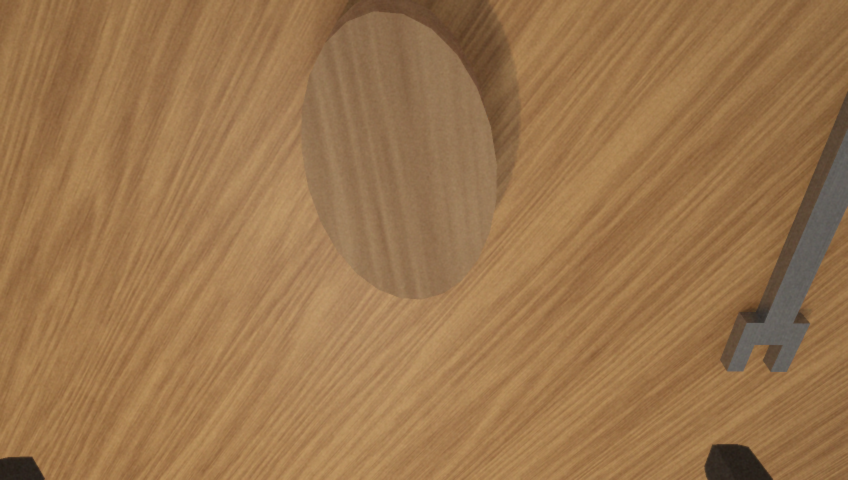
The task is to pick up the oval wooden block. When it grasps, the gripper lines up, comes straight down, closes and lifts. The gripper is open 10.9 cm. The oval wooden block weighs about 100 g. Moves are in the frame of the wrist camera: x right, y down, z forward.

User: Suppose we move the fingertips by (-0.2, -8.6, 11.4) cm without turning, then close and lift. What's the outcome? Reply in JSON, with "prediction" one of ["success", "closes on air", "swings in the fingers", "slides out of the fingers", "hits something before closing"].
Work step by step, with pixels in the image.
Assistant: Open fingertips: (242, 103) and (549, 96)
Their height above the table: 1.6 cm
Way in: clear.
The fingers overlap it by 1.2 cm from their tips.
Width at the pads: 6.3 cm
Once gripped, the pads press on it about 15° from head-on.
Weight: about 100 g
Center of mass: (402, 159), 2.4 cm horizontally from the middle of where it's gripped
The pads can hold that.
Answer: {"prediction": "success"}

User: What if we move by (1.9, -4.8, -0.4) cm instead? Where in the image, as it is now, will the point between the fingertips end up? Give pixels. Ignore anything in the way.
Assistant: (489, 165)

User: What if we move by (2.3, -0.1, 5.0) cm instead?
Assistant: (482, 383)
